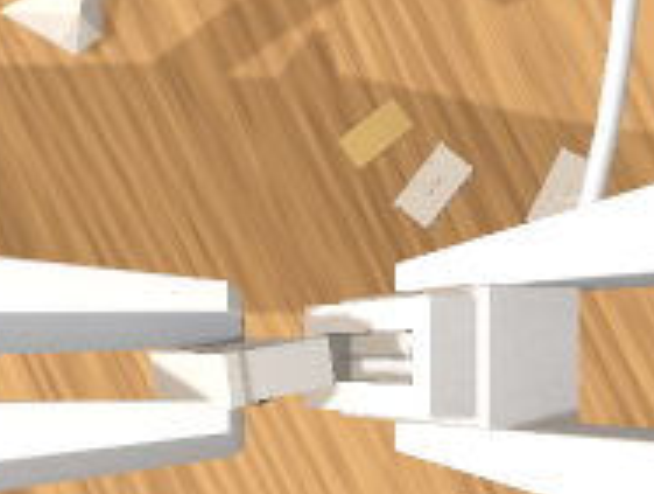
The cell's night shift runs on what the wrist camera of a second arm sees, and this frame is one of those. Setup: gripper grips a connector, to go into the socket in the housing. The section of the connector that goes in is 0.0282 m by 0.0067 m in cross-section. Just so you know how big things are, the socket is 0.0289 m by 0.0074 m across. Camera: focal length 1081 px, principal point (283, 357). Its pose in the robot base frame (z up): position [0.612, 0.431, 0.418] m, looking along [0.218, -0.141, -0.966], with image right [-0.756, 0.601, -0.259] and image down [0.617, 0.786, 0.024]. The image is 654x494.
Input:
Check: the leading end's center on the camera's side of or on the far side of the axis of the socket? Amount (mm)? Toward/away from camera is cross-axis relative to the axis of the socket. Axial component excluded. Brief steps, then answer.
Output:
Leading end at (287, 360), socket at (359, 357)
Gap along the axis ≈ 9.2 mm
Pushed straight in, it lands at (342, 359)
Its miss has a component of 17.4 px away from the camera
Scale that way ≈ 3.2 px/mm
Offset = 17.4 / 3.2 = 5.4 mm
Answer: far side, 5.4 mm
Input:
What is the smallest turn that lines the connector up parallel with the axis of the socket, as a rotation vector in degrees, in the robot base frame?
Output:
[5, -3, -7]
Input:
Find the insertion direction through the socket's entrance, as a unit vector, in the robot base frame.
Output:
[-0.59, 0.49, -0.64]
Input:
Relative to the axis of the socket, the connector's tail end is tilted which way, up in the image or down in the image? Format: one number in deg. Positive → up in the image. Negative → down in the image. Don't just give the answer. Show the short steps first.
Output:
Leading end at (287, 360)
10 mm back along its center line: (226, 371)
If it were straight, that would be at (224, 360)
The difference has a component of 10.9 px down in the image
At about 6.96 px/mm, that's 10.9 / 6.96 = 1.6 mm
Its tail end leans asin(1.6 / 10) = 9° that way, so its leading end points up in the image
Answer: -9
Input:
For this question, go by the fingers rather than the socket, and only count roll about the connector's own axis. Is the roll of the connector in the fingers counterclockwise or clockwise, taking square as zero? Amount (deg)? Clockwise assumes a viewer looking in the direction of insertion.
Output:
clockwise, 17 deg
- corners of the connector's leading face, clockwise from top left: (245, 338), (329, 336), (336, 385), (251, 379)
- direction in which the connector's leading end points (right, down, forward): [0.89, -0.16, 0.43]
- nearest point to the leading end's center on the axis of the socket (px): (303, 357)
